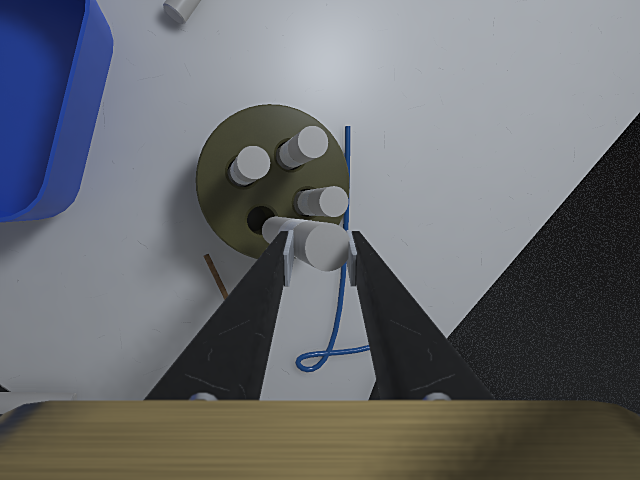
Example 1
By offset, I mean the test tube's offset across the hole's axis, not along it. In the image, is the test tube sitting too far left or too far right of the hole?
Right

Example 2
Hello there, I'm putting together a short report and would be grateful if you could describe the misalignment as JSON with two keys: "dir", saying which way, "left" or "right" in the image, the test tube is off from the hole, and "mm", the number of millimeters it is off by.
{"dir": "right", "mm": 4.3}

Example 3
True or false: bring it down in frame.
False
